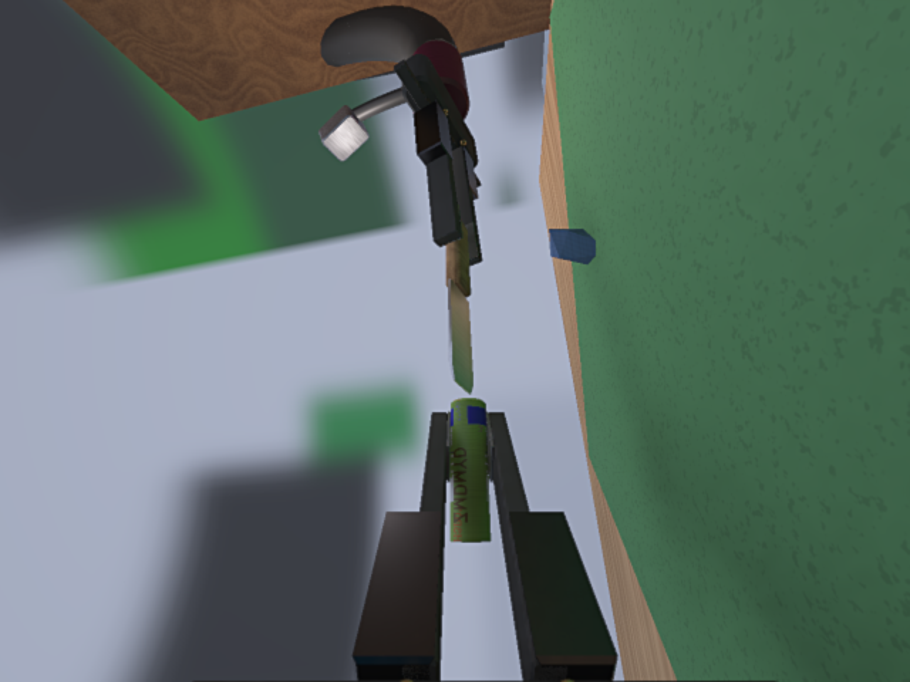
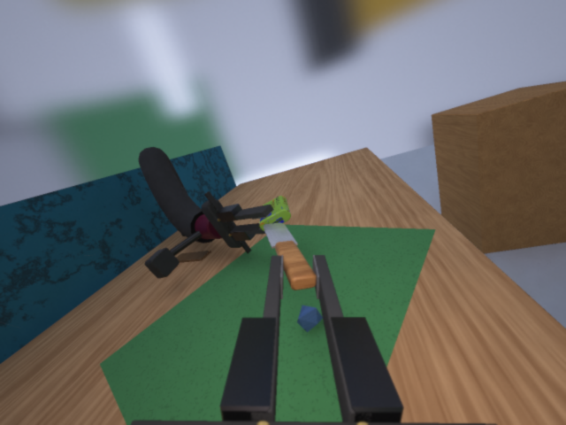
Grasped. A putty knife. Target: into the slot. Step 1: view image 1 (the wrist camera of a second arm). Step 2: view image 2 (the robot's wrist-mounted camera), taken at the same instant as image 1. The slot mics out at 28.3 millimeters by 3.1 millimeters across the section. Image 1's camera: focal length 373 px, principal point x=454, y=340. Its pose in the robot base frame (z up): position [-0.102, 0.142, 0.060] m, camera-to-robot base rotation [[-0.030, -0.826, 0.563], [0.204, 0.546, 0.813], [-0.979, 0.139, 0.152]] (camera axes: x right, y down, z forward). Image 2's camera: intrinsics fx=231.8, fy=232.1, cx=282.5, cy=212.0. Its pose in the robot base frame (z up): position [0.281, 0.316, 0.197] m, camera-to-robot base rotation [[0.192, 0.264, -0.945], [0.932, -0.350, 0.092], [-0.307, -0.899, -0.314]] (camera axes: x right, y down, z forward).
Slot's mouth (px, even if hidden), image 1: x=471, y=407
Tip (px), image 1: x=462, y=387
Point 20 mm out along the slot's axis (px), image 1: x=470, y=373
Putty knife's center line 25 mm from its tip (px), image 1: x=461, y=350
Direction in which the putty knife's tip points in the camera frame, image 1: [0.02, 0.82, -0.57]
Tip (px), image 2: x=272, y=223
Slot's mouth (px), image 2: x=274, y=223
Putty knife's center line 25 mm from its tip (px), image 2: x=276, y=230
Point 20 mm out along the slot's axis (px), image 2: x=274, y=229
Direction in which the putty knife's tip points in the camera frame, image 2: [-0.21, -0.27, 0.94]
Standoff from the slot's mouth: 1.16 cm
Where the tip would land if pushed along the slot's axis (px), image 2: x=272, y=220
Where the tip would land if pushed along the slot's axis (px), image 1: x=462, y=408

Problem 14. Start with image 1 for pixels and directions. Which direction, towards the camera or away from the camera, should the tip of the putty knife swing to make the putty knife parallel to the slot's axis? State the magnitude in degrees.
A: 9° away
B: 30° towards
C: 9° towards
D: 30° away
A

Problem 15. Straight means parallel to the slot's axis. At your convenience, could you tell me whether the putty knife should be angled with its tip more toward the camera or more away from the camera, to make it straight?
Away

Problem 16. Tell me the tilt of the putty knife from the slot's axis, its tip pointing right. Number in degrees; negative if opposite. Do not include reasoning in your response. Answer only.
2

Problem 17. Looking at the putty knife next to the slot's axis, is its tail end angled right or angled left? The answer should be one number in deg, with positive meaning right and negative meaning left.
-2

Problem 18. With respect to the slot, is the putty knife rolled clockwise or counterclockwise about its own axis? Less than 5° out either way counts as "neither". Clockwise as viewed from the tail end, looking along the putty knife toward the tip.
Clockwise

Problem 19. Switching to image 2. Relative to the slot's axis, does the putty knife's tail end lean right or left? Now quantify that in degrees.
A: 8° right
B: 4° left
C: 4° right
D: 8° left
A

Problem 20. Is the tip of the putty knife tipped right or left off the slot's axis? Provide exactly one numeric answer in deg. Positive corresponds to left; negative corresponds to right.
8
